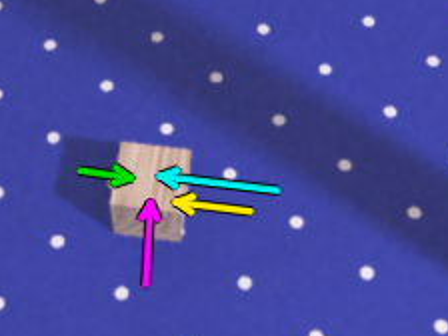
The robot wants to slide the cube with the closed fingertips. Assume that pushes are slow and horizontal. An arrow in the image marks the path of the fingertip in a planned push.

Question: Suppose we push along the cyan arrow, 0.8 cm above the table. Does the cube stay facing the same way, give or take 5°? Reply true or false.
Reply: false
